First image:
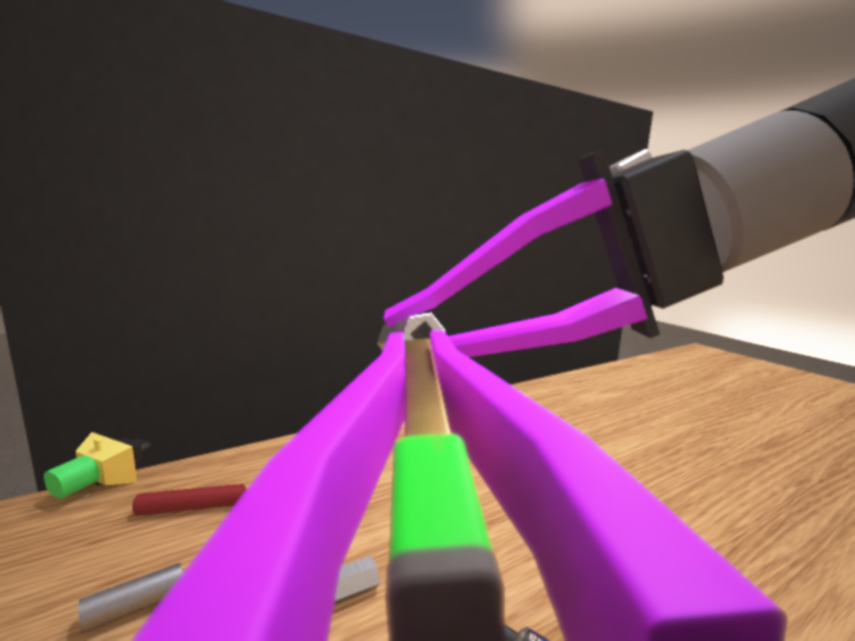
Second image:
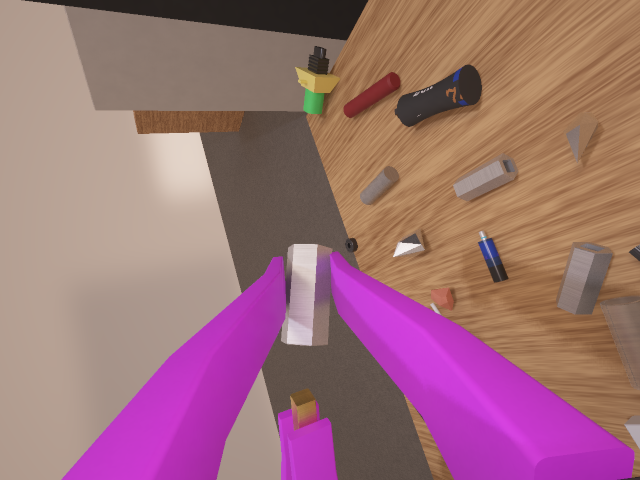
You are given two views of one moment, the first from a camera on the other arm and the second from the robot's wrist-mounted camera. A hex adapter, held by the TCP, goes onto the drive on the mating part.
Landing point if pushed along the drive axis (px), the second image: (309, 400)
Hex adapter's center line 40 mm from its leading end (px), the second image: (309, 254)
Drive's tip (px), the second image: (302, 397)
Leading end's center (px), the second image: (304, 343)

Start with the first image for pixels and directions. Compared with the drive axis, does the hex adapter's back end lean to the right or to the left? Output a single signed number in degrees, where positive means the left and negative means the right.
20
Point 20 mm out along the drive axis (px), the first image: (415, 337)

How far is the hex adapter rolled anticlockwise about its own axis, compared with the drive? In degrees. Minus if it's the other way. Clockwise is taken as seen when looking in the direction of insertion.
-35

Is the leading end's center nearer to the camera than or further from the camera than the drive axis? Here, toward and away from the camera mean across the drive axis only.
Further

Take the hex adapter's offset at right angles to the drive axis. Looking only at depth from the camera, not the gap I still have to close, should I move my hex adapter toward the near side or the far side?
Toward the near side.
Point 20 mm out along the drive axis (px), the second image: (299, 358)
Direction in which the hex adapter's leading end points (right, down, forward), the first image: [0.36, -0.09, -0.93]
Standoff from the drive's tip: 29 mm
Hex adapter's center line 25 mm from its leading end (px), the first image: (406, 338)

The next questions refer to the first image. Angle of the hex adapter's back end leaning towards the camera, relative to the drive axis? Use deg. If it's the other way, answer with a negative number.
-15

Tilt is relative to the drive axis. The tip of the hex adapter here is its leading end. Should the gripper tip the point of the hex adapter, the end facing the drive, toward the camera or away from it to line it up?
Away from it
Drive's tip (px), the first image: (417, 351)
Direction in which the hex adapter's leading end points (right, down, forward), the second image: [-0.05, 0.98, -0.21]
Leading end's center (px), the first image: (424, 335)
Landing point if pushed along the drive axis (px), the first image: (427, 354)
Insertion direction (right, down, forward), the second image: [0.07, 0.98, 0.21]
